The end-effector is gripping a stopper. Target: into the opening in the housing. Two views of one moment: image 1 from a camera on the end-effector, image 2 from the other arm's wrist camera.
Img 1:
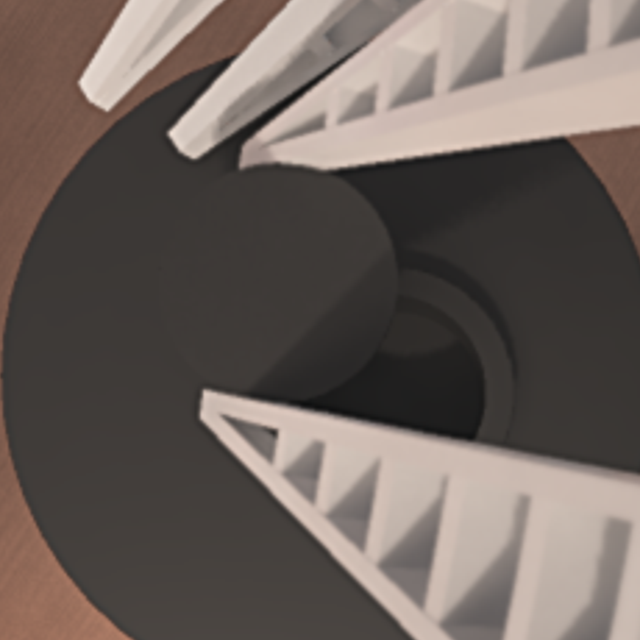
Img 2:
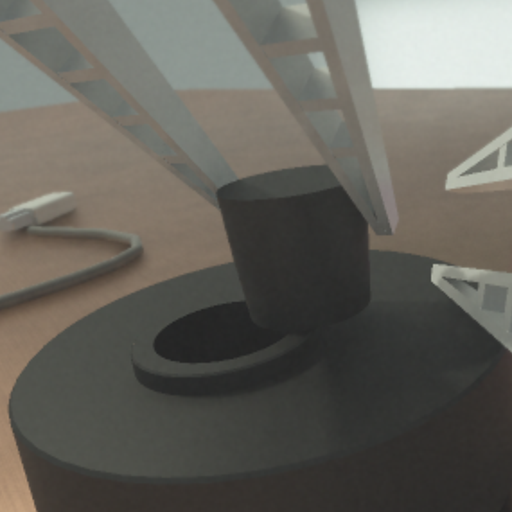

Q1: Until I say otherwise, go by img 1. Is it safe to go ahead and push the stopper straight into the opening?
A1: No. Shift the stopper 11.6 mm right and 13.6 mm down in the image. Then guide it straight in.
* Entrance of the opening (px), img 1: [387, 393]
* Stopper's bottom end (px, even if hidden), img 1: [304, 300]
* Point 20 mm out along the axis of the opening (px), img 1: [378, 389]
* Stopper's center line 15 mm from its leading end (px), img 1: [289, 290]
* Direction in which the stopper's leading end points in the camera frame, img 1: [0.29, 0.10, 0.95]
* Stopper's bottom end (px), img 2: [311, 304]
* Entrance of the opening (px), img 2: [226, 328]
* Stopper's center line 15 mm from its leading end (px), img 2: [300, 236]
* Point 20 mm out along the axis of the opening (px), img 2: [209, 233]
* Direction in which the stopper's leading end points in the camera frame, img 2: [0.12, 0.95, 0.27]
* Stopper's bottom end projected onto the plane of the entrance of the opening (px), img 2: [311, 306]
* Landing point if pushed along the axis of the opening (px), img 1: [304, 300]
